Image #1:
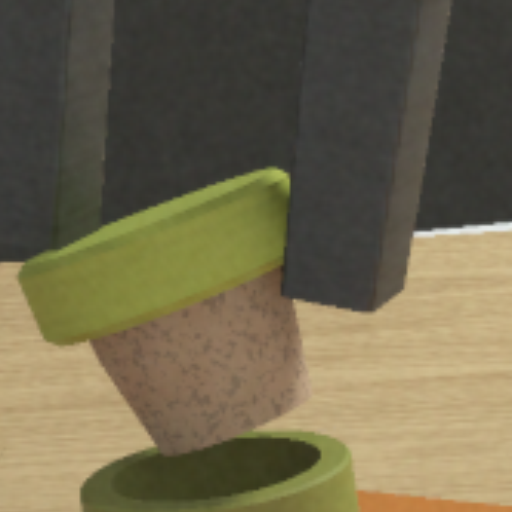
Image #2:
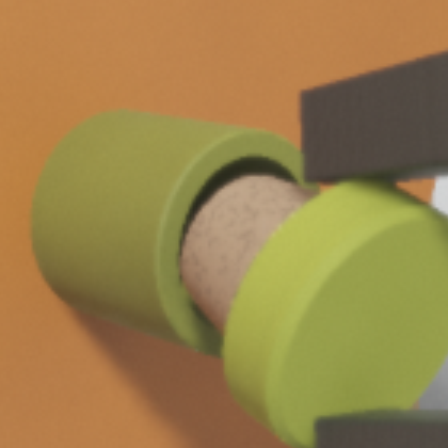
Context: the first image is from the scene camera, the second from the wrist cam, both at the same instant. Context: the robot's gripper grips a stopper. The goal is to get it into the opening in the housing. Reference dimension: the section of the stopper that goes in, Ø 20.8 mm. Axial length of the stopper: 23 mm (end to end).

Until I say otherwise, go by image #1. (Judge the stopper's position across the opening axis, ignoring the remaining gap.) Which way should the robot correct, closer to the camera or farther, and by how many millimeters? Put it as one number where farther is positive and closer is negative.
-3.8 mm
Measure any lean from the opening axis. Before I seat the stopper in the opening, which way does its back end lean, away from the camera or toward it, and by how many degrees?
Away from the camera, by 7 degrees.
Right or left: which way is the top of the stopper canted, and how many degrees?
Left, 14 degrees
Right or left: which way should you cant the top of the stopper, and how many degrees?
Right, 14 degrees
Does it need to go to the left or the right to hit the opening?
left
